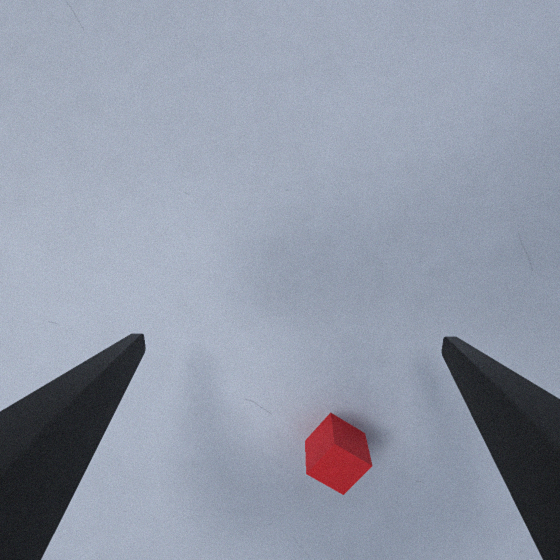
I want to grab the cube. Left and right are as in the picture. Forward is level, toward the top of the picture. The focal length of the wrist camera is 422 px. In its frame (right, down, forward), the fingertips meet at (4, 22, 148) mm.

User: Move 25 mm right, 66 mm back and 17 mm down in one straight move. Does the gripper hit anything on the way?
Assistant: No
